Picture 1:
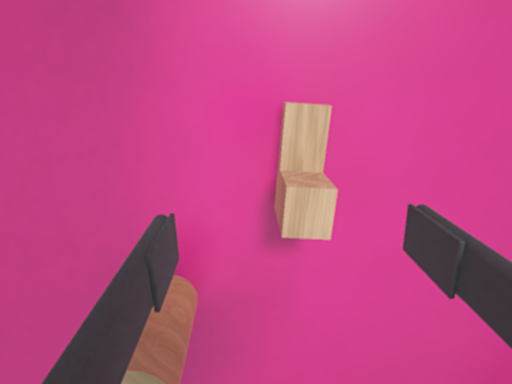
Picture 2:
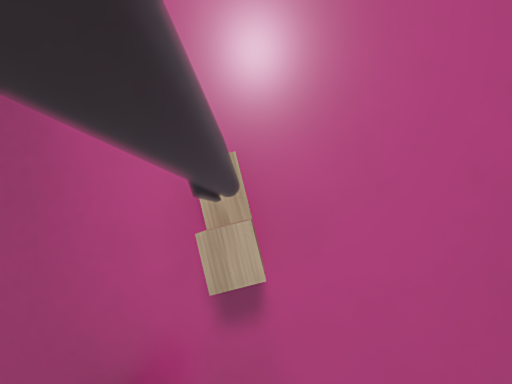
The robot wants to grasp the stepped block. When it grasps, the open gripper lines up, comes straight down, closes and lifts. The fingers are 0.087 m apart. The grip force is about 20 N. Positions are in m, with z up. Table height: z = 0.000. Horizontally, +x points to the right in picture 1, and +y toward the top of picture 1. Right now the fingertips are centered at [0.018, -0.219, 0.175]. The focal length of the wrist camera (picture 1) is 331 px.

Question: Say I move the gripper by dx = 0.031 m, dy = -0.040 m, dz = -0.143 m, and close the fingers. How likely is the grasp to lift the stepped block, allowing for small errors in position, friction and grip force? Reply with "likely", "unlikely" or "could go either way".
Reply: likely
